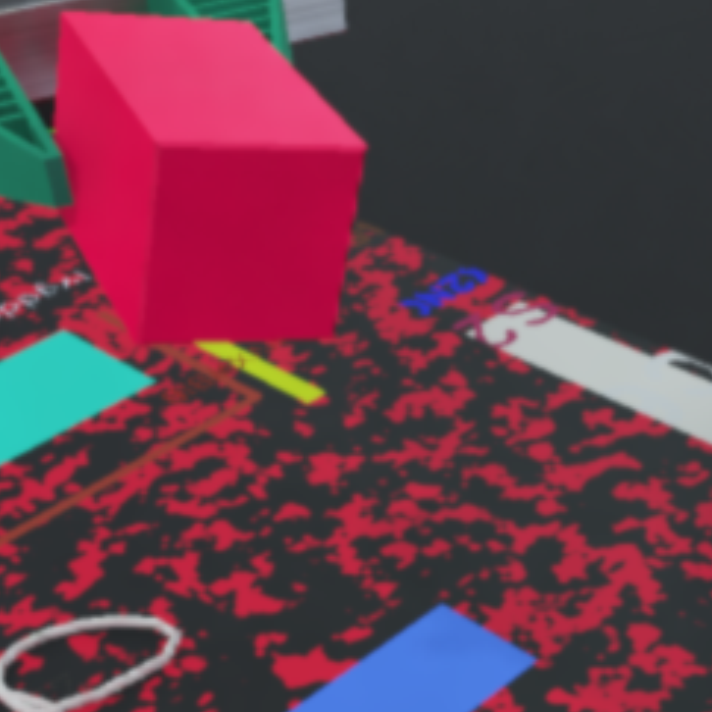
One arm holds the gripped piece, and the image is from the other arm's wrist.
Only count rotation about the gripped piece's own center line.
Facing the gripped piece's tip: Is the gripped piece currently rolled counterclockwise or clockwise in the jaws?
Clockwise
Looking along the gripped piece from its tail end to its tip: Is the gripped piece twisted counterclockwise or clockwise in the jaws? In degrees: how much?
15.2° counterclockwise
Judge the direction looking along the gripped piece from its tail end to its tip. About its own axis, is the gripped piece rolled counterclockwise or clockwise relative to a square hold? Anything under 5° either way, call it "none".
Counterclockwise
